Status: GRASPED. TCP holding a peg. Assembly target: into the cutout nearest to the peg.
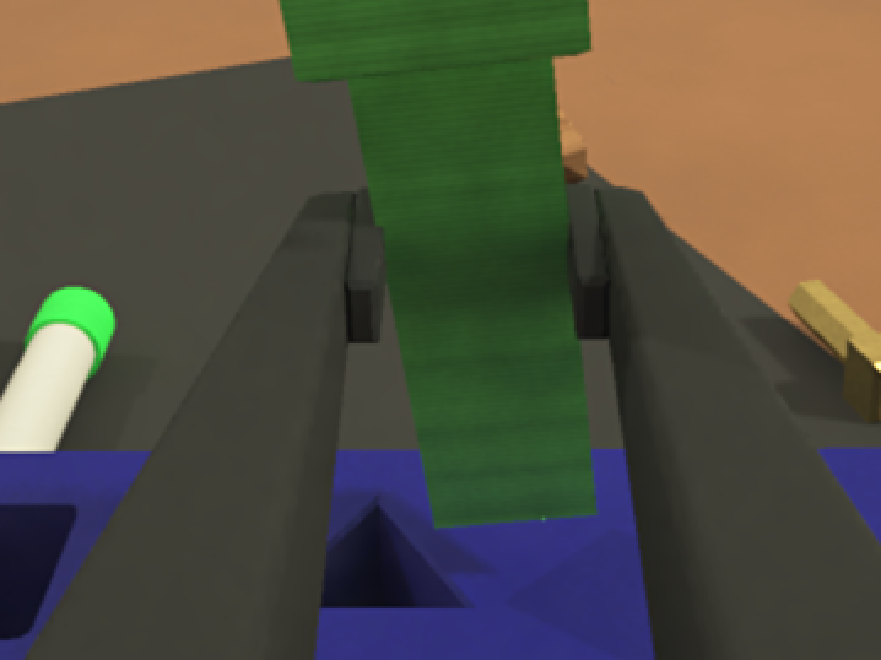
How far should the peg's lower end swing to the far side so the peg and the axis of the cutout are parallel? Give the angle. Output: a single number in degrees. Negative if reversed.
-15

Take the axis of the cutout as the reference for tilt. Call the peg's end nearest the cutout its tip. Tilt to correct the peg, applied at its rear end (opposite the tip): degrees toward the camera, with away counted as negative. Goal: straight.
-15°

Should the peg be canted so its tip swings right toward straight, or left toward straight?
Left

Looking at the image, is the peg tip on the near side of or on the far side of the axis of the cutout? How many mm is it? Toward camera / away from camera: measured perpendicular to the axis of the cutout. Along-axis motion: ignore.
1 mm to the far side

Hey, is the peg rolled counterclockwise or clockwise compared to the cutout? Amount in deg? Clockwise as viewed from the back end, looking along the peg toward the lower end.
1 degree counterclockwise

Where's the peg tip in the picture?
(513, 484)

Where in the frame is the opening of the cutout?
(370, 567)

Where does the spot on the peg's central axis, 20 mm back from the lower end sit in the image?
(490, 322)

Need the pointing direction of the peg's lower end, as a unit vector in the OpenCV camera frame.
[0.13, 0.79, 0.60]

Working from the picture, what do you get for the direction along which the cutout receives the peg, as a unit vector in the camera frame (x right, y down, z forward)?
[0.03, 0.93, 0.38]

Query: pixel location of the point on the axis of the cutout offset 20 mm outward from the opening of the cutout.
(360, 373)

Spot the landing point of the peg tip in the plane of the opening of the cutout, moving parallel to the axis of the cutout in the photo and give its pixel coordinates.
(514, 558)
